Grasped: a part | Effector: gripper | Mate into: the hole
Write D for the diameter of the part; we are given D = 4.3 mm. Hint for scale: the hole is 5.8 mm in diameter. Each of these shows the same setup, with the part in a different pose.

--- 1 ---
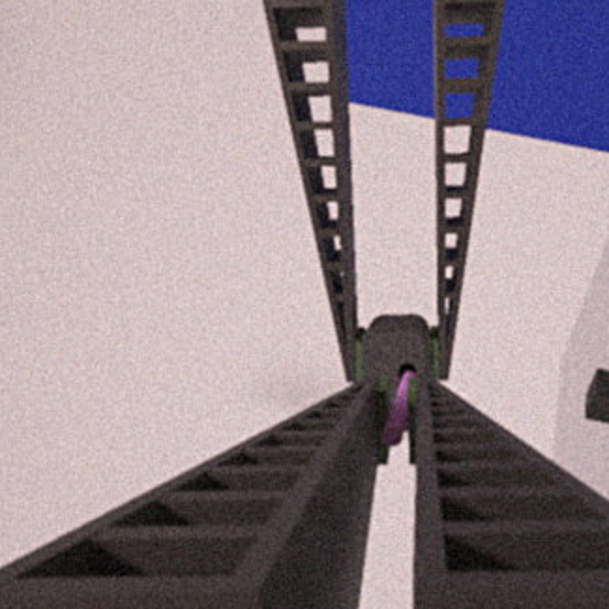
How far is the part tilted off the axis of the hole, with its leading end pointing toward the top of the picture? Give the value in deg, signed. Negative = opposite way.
-2
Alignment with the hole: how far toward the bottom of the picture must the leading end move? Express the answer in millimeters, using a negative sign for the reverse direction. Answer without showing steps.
-1.1
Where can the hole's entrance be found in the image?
(407, 372)

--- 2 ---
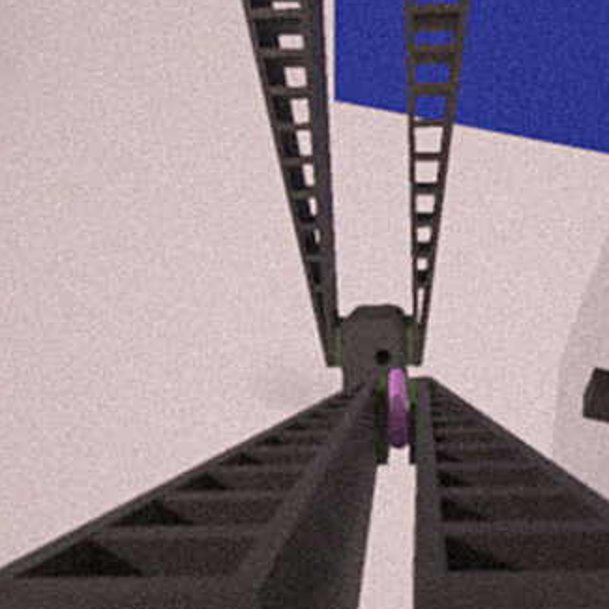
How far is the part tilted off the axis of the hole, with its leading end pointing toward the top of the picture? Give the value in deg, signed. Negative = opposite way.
0
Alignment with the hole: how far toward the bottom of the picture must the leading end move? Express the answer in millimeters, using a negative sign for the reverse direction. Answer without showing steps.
-2.1
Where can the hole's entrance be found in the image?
(382, 357)

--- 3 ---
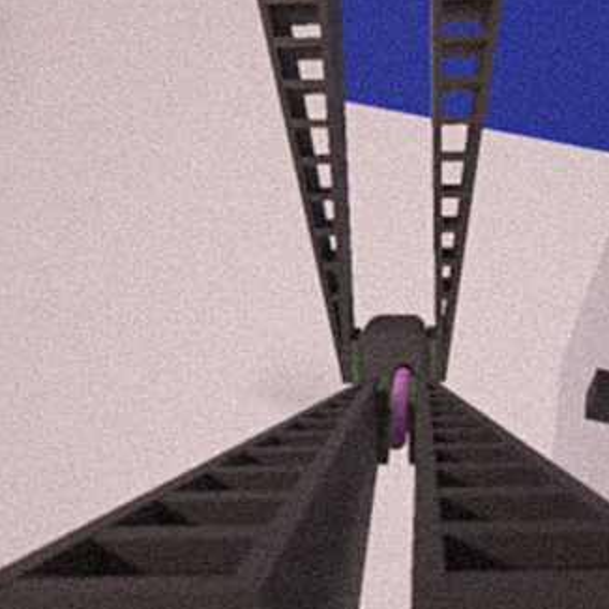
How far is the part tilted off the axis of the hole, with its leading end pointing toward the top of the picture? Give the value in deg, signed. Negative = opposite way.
0
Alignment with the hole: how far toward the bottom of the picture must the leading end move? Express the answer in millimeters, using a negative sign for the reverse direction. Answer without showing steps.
0.0
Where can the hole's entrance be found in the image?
(403, 372)

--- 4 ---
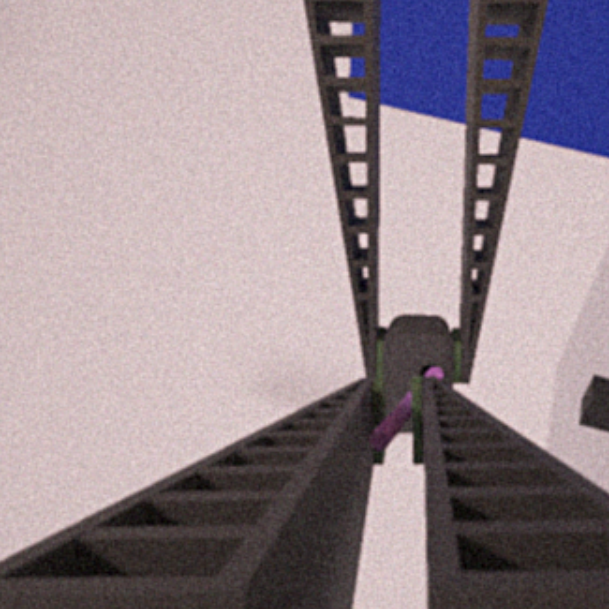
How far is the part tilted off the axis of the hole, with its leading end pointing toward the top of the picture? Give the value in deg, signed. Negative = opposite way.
1
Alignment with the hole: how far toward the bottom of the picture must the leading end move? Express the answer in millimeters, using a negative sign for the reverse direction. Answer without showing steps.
0.8
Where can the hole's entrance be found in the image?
(428, 373)

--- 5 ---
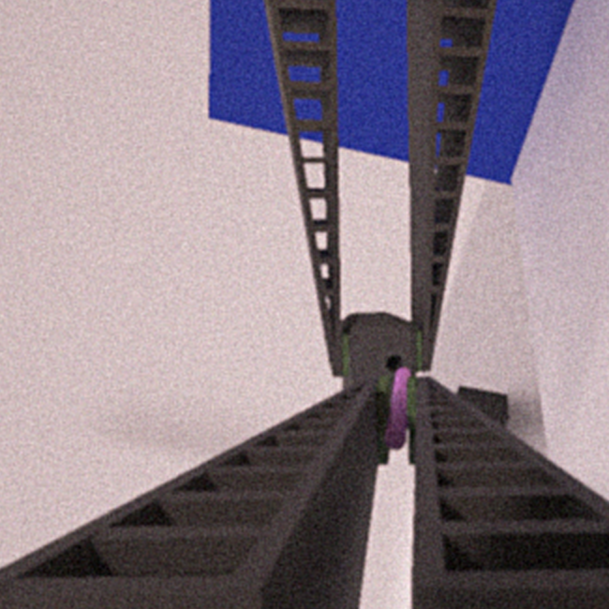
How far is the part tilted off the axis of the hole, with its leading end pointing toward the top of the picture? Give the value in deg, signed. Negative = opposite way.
2
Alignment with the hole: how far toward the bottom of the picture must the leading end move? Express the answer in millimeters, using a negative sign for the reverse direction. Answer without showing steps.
-1.3
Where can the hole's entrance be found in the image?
(394, 363)

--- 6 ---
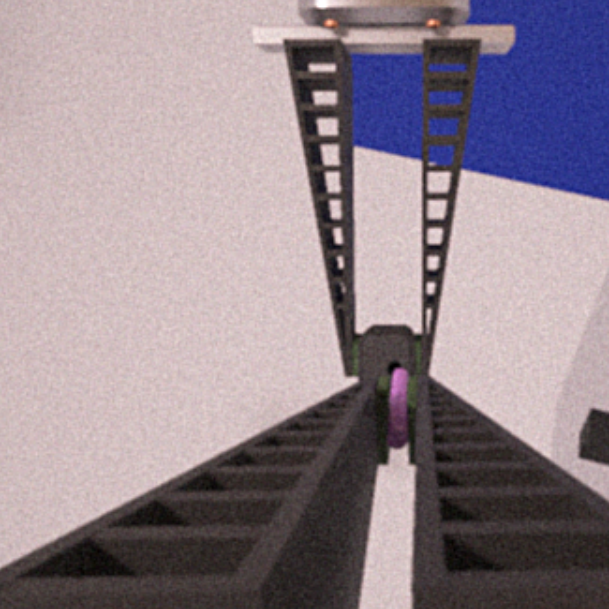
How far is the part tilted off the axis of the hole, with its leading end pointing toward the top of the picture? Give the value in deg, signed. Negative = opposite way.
3
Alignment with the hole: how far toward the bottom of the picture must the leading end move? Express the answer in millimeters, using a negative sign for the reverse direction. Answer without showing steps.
4.6
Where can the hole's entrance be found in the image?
(394, 368)
